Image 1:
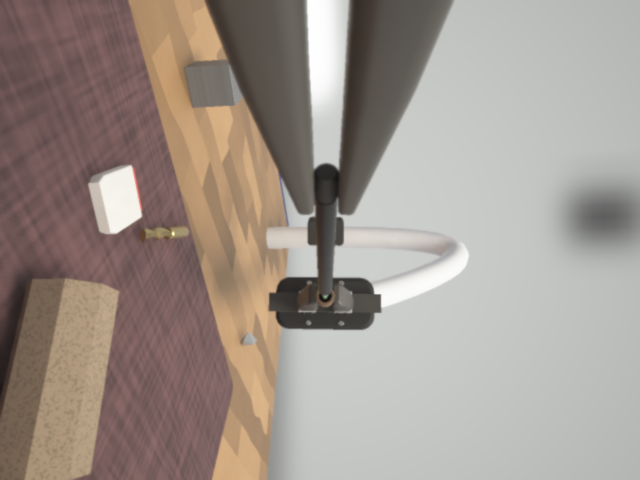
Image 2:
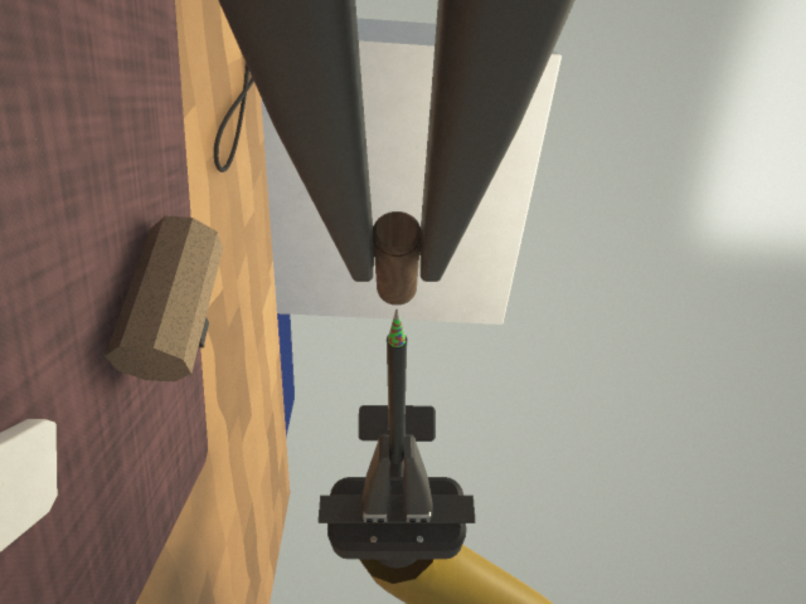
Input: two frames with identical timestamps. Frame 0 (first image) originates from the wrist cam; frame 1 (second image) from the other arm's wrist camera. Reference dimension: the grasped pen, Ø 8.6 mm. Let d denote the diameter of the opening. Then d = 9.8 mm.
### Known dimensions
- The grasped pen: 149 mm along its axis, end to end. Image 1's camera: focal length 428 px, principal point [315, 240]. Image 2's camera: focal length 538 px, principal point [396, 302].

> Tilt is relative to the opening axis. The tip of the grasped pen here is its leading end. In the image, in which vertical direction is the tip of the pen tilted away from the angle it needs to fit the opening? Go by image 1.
Down

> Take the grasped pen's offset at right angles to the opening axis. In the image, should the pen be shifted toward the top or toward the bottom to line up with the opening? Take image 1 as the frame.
Toward the top

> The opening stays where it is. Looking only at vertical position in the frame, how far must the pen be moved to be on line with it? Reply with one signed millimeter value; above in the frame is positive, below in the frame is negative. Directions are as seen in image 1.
+3 mm
